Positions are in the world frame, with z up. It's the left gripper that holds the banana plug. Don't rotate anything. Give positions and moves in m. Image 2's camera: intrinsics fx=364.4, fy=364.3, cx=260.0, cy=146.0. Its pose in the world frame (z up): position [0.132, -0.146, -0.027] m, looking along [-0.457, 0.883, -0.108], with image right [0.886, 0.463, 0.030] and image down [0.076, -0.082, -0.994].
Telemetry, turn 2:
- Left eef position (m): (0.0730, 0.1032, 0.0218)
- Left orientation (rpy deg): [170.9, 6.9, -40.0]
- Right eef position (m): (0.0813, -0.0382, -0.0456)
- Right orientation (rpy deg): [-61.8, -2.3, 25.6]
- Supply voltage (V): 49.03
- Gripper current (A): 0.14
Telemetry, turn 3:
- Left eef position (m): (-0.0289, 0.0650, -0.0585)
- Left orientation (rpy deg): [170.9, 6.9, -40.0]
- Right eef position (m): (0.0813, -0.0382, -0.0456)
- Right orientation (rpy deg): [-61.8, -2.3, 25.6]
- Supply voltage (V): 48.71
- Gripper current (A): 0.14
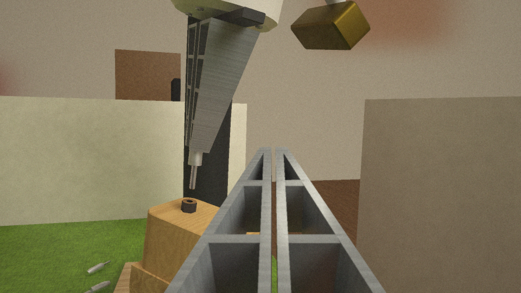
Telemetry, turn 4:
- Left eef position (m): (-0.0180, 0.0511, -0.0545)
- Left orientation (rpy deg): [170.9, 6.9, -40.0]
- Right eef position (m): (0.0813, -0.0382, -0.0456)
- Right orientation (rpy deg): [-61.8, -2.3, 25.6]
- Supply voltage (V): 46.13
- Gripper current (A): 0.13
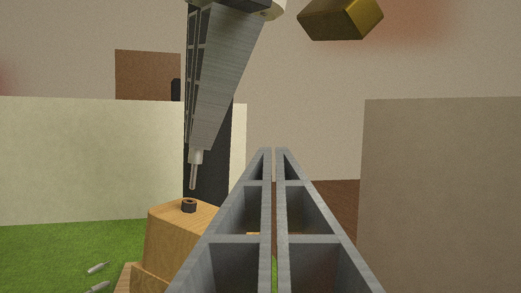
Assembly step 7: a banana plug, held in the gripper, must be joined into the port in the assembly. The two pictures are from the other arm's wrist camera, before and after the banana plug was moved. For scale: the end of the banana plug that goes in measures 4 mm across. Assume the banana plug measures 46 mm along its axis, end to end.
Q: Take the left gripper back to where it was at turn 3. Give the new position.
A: (-0.0289, 0.0650, -0.0585)
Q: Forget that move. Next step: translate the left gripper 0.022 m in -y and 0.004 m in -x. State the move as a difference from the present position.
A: (-0.0040, -0.0220, 0.0000)
